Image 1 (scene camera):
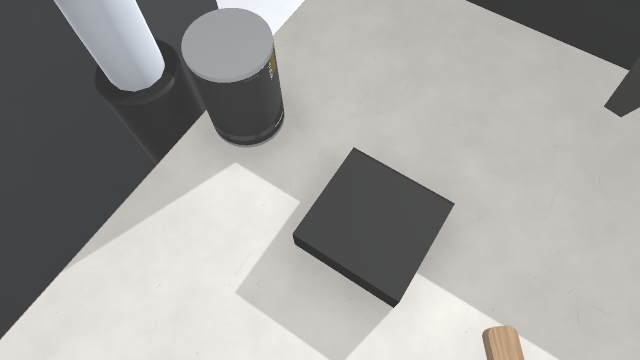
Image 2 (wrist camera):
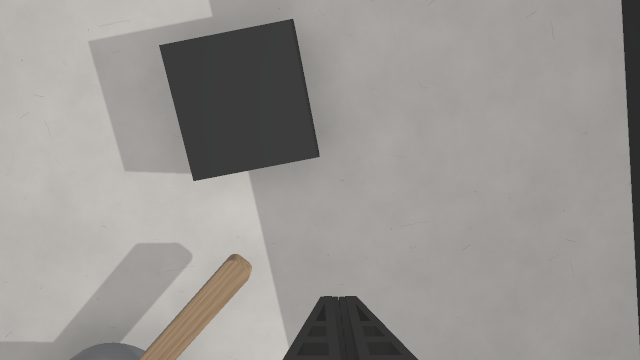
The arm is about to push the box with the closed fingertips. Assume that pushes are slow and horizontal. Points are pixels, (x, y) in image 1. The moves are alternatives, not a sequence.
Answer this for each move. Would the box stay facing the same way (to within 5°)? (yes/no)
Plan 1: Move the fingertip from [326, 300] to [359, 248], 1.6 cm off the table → yes
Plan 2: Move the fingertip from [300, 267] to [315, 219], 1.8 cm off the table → no
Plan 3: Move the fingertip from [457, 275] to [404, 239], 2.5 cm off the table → yes
